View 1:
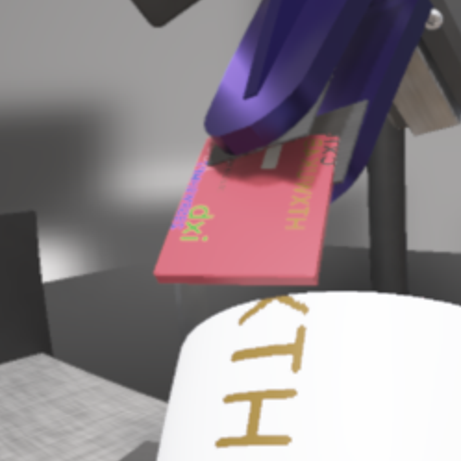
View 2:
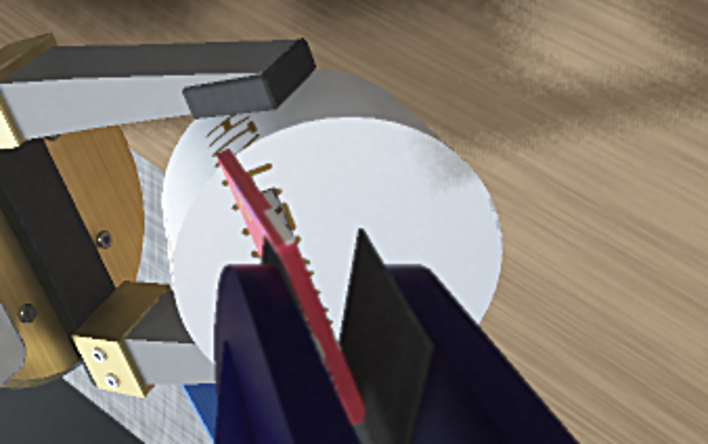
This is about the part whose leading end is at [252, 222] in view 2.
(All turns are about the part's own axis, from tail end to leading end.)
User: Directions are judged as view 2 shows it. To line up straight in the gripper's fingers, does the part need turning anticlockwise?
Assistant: no
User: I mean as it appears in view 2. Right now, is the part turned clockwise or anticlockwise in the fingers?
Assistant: anticlockwise
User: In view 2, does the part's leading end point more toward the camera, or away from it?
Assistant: away
